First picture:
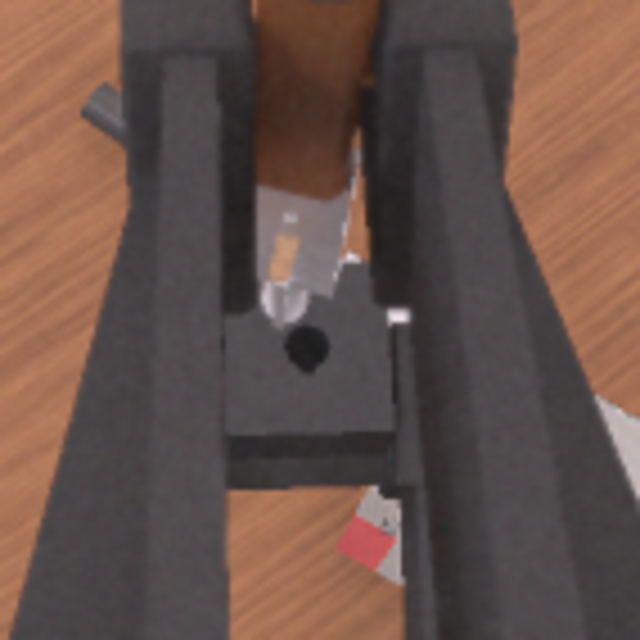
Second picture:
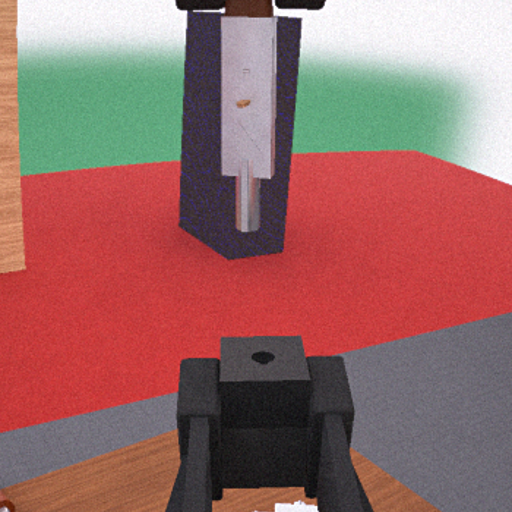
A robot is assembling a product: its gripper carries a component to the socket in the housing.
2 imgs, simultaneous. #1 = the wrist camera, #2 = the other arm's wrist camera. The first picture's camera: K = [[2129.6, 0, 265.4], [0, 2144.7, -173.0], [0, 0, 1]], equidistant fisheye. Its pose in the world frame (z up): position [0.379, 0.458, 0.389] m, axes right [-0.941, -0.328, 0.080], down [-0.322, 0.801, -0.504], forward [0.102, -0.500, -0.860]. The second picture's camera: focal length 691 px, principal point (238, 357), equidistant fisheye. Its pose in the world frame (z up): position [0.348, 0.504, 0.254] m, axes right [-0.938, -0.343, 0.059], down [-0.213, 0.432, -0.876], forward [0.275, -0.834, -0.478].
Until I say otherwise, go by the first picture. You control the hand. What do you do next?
Roll the component 16° counterclockwise, as seen from its rear end. Move the component 2.3 mm right and 3.8 mm to the far side. Then slide it straight in.
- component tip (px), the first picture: (284, 300)
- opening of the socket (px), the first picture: (307, 346)
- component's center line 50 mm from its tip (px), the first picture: (310, 66)
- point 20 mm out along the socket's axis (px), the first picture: (313, 281)
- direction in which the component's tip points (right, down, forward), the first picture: [-0.02, 0.49, 0.87]
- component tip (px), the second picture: (247, 227)
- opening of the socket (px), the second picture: (262, 357)
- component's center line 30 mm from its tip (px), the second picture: (249, 43)
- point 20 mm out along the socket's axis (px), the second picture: (263, 254)
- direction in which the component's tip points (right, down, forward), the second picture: [0.00, 0.87, 0.49]
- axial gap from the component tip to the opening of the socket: 26.0 mm
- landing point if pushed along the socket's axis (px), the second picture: (248, 366)
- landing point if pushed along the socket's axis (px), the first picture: (280, 383)
